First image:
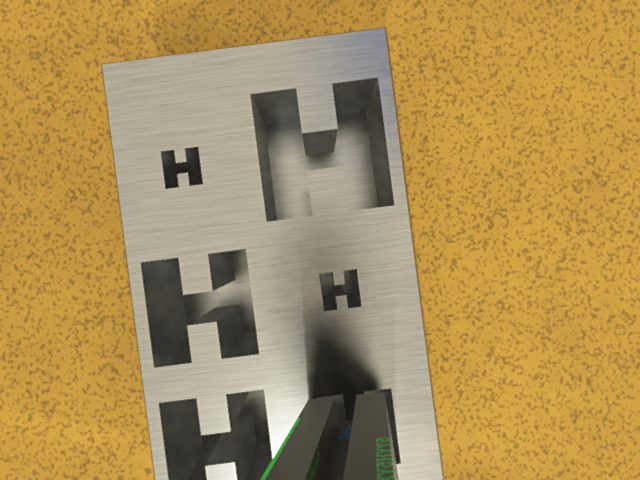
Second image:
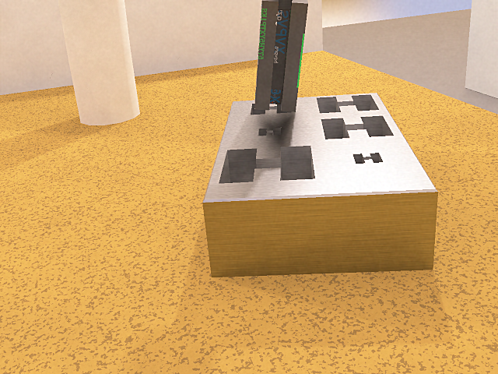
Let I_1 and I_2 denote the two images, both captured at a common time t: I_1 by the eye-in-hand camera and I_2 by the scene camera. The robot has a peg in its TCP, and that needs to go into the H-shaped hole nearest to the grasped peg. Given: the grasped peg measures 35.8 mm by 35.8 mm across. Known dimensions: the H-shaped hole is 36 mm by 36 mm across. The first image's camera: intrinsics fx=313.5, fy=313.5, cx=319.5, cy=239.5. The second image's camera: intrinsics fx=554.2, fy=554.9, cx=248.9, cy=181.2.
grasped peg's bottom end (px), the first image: [351, 437]
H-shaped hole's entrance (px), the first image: [358, 430]
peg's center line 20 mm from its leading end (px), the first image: [348, 460]
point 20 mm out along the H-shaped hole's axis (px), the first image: [364, 460]
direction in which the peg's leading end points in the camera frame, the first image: [0.16, 0.16, 0.97]
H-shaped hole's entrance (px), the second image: [271, 107]
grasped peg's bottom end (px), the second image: [274, 101]
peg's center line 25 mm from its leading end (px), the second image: [277, 75]
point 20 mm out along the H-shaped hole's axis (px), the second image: [269, 86]
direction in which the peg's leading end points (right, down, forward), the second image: [-0.06, 0.82, 0.56]
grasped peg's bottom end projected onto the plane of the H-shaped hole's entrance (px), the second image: [275, 108]
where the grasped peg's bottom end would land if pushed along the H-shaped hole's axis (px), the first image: [350, 429]

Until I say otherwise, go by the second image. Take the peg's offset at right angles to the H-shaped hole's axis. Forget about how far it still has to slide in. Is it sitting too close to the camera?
Yes

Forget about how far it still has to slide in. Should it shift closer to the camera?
No

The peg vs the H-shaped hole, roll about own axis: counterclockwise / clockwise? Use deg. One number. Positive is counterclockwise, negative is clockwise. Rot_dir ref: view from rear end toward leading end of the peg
+1.5

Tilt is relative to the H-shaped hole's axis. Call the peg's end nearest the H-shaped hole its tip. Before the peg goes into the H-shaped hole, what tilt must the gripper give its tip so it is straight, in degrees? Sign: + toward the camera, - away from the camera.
+10.9°

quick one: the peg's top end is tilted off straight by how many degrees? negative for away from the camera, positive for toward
+10.9°

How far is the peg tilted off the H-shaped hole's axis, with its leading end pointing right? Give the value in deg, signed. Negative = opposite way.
-7.8

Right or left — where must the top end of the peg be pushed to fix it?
It must be pushed to the left.
